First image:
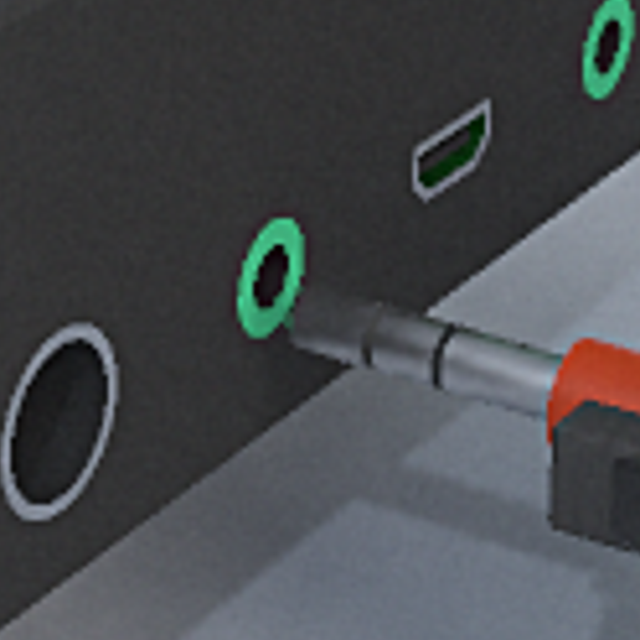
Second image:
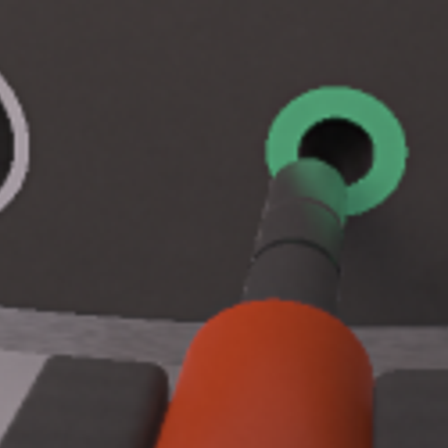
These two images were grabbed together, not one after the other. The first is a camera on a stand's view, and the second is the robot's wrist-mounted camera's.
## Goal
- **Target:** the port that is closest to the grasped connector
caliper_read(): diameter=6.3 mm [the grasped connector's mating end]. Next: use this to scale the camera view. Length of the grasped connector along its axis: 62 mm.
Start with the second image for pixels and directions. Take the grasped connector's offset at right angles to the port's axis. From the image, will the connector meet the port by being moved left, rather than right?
No
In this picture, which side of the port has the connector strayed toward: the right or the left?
It has strayed toward the left.
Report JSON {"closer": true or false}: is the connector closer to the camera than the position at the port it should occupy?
{"closer": false}
